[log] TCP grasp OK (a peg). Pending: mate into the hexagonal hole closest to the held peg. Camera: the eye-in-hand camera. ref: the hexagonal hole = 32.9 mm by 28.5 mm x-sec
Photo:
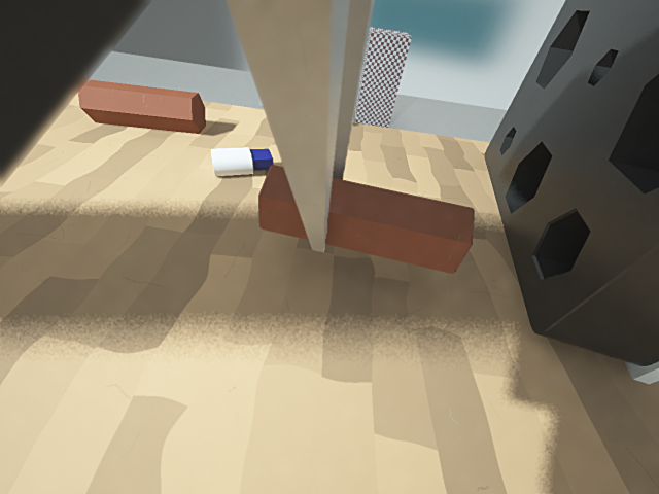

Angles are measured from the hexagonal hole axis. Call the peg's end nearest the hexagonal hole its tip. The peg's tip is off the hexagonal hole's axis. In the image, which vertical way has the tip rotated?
Up

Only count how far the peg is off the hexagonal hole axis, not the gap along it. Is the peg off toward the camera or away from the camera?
toward the camera

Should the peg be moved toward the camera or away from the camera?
away from the camera

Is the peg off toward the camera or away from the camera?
toward the camera

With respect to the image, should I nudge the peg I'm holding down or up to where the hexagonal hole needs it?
up

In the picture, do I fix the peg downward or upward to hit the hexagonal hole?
Fix it upward in the picture.

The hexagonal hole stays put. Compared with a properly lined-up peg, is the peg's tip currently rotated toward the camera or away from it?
The tip is rotated 4° away from the camera.

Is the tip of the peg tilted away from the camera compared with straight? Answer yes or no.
yes

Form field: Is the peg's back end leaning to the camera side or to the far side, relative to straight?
The back end leans 4° to the camera side.
